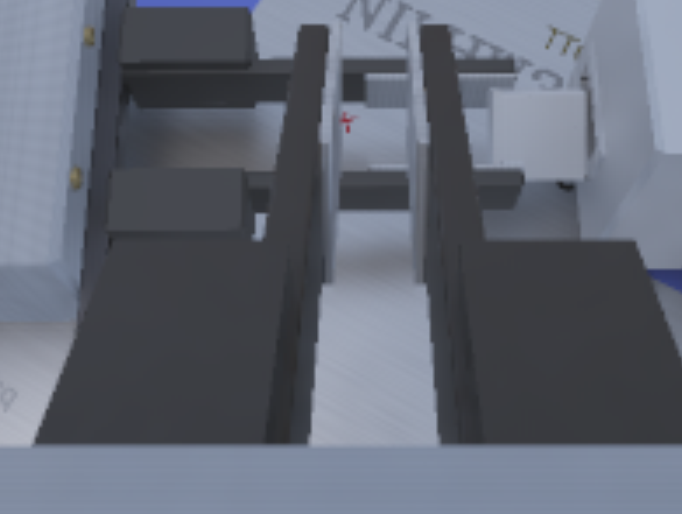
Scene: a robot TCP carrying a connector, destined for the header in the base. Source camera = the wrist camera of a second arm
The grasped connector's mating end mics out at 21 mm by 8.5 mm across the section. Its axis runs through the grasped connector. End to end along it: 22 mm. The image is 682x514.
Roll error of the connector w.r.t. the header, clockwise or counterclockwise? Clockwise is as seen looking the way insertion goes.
Clockwise
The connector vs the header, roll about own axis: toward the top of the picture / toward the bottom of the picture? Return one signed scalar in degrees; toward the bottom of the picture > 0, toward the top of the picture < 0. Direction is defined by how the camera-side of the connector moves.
+33.1
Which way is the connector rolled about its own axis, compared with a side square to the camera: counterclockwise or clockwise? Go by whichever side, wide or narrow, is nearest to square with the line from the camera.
Clockwise
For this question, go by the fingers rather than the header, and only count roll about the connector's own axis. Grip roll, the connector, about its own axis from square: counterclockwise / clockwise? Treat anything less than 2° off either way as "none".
Clockwise
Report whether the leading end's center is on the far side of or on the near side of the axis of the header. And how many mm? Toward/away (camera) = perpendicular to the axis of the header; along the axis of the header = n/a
Unclear from this view: probably between 1 mm to the far side and 17 mm to the far side. A closer look or another angle would help.
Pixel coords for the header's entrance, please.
(587, 110)
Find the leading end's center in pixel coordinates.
(583, 134)
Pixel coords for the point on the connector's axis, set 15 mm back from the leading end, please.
(520, 134)
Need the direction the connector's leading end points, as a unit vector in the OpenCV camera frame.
[1.00, -0.01, 0.02]
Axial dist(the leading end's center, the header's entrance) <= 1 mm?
Yes
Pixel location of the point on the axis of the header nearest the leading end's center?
(586, 110)
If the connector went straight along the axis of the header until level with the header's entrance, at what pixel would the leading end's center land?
(584, 134)
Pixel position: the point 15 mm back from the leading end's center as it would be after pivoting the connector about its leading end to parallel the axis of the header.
(520, 134)
